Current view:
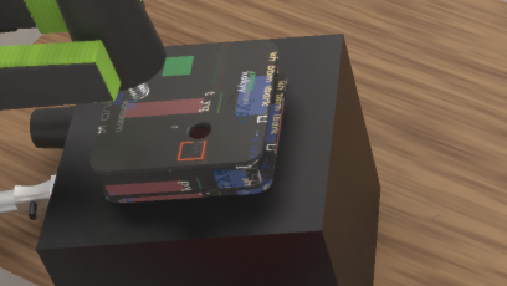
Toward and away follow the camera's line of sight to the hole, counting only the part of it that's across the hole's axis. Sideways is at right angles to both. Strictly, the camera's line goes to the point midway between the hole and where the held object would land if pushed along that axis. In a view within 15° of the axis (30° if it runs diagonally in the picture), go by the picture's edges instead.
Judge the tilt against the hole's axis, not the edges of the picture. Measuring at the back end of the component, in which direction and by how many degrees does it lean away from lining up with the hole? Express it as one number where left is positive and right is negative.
+2°

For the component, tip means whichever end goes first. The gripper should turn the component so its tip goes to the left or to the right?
So the tip goes to the left.

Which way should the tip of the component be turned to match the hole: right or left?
Left

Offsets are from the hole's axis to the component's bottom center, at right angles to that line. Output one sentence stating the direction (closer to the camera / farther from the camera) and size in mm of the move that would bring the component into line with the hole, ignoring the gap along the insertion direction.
Move it 15.6 mm closer to the camera.

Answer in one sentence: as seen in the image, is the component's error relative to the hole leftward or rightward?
Its error is leftward.

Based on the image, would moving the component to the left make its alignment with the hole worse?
Yes
